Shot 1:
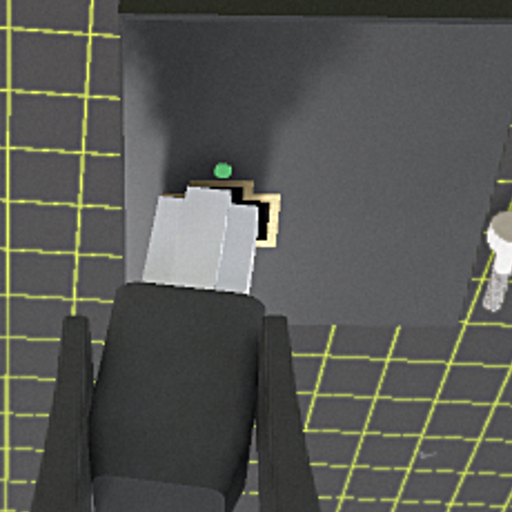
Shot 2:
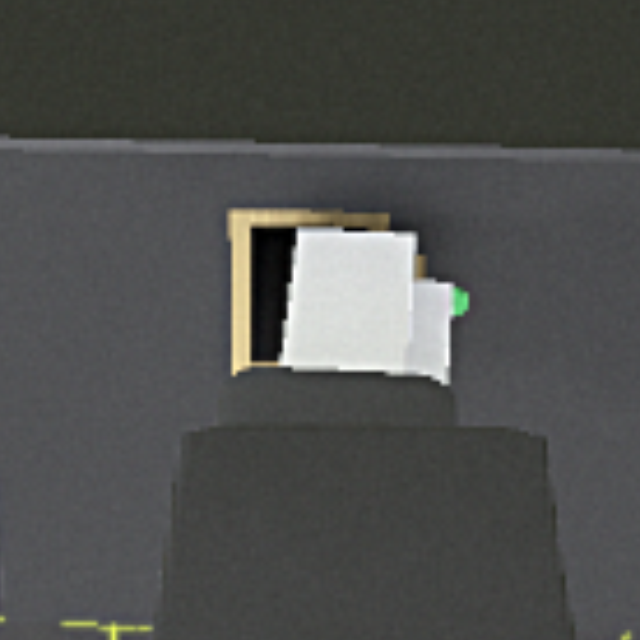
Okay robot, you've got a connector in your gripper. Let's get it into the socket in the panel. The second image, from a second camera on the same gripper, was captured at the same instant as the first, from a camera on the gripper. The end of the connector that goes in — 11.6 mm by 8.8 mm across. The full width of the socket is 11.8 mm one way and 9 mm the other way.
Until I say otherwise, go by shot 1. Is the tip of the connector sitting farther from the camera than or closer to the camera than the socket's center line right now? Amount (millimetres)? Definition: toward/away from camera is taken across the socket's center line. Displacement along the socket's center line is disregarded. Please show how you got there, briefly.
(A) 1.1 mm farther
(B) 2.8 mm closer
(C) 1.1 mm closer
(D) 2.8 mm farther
Shot 1: tip at (208, 218), socket at (219, 220)
Shot 2: tip at (355, 309), socket at (308, 296)
Let g be the gap along the axis, d the offset away from shot 1's camera, and s the offset to the right in shot 1
s ≈ -1.3 mm
In shot 1 it looks -0.3 mm out along the axis: 0.72 g + 0.7 d = -0.3
In shot 2 it looks 2.7 mm across the axis (right is positive): -1.0 d + 0.05 s = 2.7
Solving: g = 2.3 mm, d = -2.8 mm
=> B

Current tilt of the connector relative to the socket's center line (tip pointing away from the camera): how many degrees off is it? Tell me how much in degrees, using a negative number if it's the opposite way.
-3

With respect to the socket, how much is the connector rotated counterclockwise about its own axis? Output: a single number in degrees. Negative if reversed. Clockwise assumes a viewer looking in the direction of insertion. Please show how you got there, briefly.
Across its tip, its midline runs from (160, 213) to (257, 223)
Matched to the socket, that would run from (160, 212) to (257, 224)
So it's rolled about 1° counterclockwise
=> +1

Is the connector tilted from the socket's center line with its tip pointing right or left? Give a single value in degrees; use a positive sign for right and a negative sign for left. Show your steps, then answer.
Tip at (208, 218)
30 mm back along its center line: (171, 433)
If it were straight, that would be at (213, 426)
The difference has a component of 42.8 px left
At about 9.63 px/mm, that's 42.8 / 9.63 = 4.4 mm
Its rear end leans asin(4.4 / 30) = 8° that way, so its tip points right
=> +8

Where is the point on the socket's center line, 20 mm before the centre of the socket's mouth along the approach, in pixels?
(223, 349)

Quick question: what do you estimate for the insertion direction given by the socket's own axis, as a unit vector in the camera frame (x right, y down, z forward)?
[0.00, -0.74, 0.67]

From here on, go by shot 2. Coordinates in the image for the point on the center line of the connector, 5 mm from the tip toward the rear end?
(350, 364)

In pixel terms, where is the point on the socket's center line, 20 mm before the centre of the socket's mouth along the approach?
(303, 565)

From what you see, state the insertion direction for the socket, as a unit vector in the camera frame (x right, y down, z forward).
[0.00, -0.74, 0.67]

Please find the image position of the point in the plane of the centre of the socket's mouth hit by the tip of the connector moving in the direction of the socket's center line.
(355, 279)

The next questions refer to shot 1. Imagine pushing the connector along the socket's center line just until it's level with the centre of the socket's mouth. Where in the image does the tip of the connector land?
(208, 204)
